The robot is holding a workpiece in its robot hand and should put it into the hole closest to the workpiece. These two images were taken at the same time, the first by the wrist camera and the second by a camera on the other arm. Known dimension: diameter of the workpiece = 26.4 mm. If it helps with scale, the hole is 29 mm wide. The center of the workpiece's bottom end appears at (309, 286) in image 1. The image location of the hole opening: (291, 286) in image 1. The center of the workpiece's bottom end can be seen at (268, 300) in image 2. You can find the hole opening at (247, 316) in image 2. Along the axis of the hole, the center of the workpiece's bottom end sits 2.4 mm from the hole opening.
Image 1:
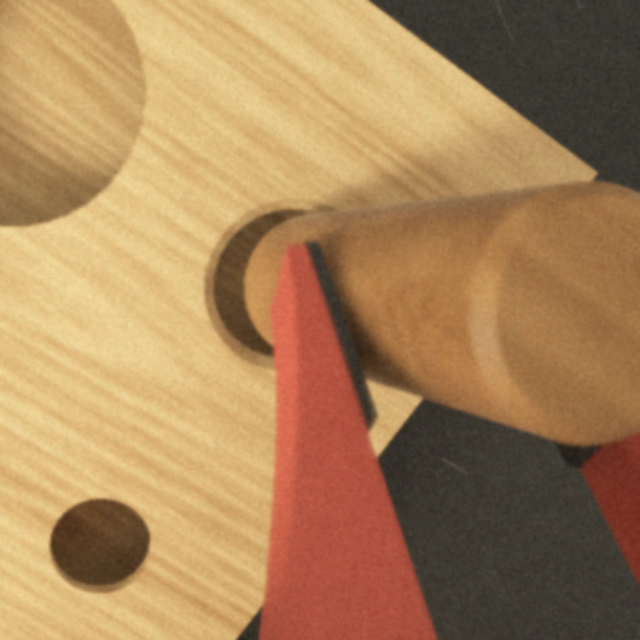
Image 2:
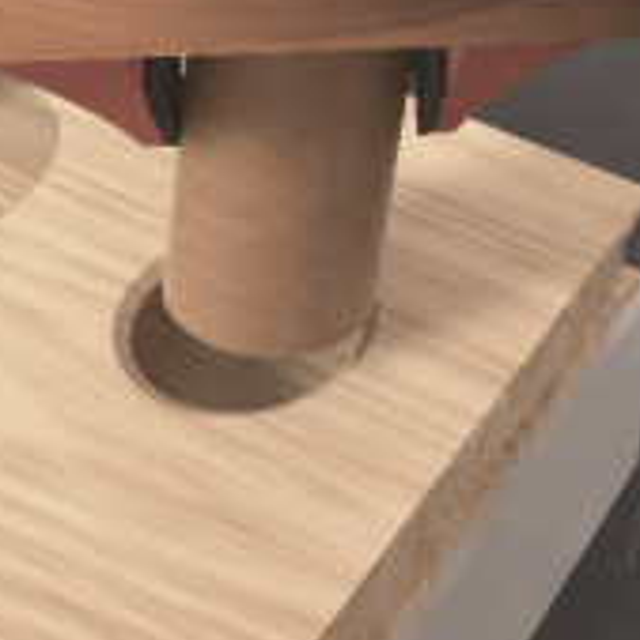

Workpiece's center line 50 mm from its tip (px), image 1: (495, 304)
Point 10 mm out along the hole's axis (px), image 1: (307, 297)
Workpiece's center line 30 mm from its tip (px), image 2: (295, 98)
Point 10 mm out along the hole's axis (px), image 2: (244, 260)
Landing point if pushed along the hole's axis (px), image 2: (269, 313)
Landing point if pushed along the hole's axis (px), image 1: (305, 284)
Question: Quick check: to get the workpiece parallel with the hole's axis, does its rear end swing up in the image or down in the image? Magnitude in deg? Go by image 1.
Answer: Down, 8°
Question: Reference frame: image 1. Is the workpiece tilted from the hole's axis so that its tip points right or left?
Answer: Left
